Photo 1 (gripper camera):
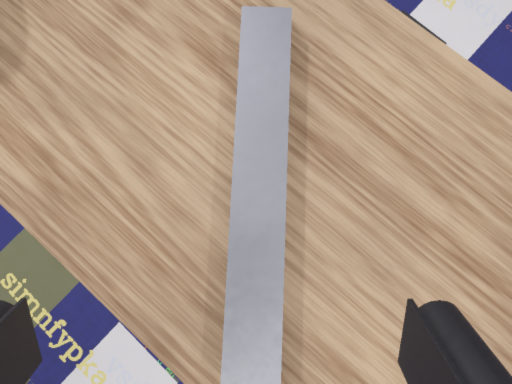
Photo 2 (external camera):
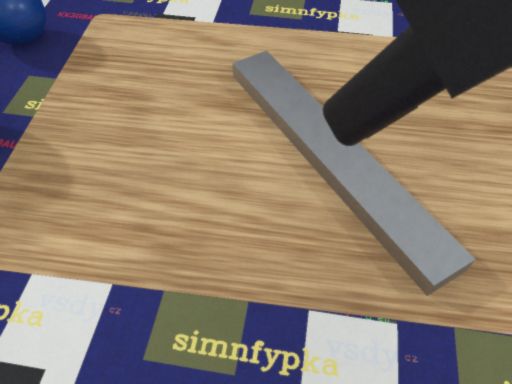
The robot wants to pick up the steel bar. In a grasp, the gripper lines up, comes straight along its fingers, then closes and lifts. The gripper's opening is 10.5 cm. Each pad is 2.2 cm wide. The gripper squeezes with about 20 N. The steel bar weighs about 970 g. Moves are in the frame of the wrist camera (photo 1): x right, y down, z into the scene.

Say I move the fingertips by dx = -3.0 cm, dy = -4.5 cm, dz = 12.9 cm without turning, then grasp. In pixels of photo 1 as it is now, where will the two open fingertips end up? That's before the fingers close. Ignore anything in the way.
(110, 183) and (274, 182)

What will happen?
A finger hits the steel bar on the way in.

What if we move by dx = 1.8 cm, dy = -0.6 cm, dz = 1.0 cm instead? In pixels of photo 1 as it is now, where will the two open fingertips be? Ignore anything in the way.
(109, 298) and (445, 299)

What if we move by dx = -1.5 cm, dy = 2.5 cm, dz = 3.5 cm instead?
(51, 362) and (326, 363)
